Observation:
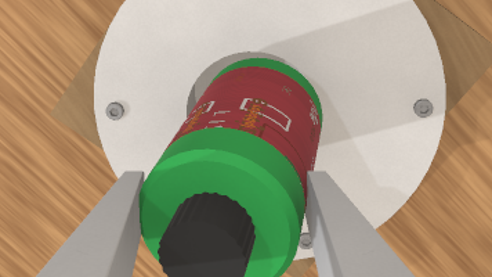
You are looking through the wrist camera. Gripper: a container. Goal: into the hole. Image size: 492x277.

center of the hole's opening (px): (252, 115)
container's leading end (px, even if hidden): (262, 112)
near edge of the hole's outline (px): (256, 51)
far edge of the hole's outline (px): (248, 175)
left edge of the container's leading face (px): (210, 105)
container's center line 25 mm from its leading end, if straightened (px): (261, 142)
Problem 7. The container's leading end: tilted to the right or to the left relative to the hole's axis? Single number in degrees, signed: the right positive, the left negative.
9
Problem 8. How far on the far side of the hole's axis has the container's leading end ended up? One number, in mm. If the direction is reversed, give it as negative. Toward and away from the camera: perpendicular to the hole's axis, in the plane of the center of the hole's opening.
-3.8
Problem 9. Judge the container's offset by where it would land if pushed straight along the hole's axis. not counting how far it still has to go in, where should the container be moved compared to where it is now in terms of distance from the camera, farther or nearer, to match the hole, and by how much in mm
farther, 3.8 mm
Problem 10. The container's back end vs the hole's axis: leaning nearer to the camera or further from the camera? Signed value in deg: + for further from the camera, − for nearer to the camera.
4
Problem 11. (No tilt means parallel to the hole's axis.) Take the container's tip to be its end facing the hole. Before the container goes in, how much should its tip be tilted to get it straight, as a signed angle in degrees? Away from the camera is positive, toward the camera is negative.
+4°
